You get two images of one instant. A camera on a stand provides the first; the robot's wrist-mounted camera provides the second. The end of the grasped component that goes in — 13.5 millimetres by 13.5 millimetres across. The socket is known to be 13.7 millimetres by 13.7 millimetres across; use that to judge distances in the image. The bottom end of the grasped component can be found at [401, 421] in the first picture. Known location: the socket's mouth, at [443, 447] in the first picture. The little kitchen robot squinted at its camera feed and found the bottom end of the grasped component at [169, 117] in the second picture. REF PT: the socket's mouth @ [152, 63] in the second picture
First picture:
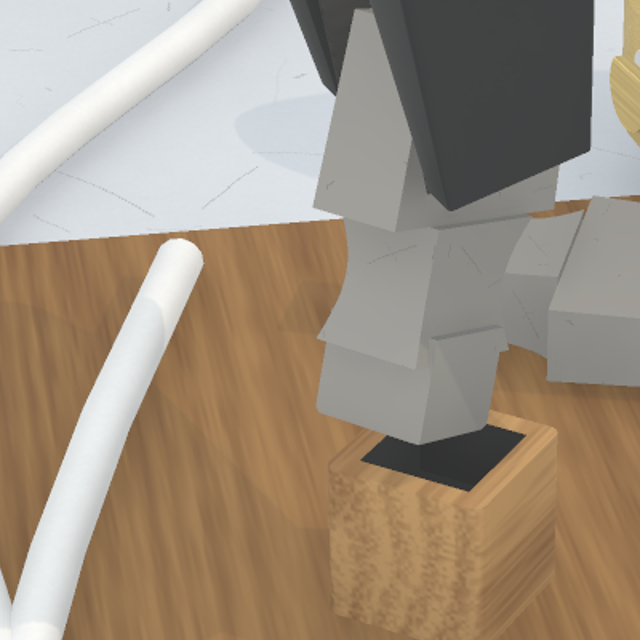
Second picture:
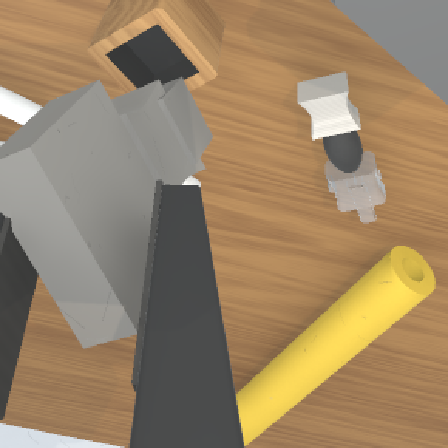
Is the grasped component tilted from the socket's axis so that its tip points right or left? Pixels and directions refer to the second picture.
right
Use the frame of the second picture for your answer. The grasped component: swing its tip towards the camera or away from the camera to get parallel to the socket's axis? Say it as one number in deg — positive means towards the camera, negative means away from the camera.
13
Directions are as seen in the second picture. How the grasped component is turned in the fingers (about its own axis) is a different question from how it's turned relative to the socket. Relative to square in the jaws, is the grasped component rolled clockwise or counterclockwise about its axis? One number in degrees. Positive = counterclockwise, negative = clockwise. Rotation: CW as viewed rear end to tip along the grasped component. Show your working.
Across its tip, its midline runs from [155, 89] to [184, 144]
Square in the fingers, that would run from [169, 87] to [170, 146]
So it's rolled about 27° counterclockwise
Answer: 27
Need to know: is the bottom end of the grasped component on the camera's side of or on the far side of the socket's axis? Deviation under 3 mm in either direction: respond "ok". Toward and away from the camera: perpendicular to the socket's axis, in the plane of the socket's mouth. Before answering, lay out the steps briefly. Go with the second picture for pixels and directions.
The second picture: tip at [169, 117], socket at [152, 63]
The first picture: tip at [401, 421], socket at [443, 447]
Let g be the gap along the axis, d the offset away from the second picture's camera, and s the offset to the right in the second picture
s ≈ 6.2 mm
In the second picture it looks 9.2 mm out along the axis: 0.61 g + 0.79 d - 0.03 s = 9.2
In the first picture it looks 2.9 mm out along the axis: 0.85 g - 0.1 d - 0.51 s = 2.9
Solving: g = 7.8 mm, d = 5.8 mm
Answer: far side
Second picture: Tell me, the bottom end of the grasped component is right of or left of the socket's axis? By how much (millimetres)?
right, 6.2 mm
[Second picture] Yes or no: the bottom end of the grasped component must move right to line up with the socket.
no
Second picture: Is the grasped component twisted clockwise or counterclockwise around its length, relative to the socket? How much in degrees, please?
clockwise, 5 deg
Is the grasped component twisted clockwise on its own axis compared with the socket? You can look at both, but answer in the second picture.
yes
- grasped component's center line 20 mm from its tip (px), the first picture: [431, 241]
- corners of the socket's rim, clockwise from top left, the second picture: [104, 54], [157, 23], [199, 72], [147, 99]
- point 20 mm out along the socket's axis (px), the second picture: [132, 129]
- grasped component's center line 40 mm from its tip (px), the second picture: [73, 233]
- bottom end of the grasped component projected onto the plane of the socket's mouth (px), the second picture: [175, 92]
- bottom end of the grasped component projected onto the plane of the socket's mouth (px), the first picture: [401, 481]
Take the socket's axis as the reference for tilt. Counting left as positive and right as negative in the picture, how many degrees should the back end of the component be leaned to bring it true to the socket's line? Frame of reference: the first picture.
10°
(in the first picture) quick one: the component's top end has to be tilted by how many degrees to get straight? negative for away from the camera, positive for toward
+16°
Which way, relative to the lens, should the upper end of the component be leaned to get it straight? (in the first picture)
Toward the lens
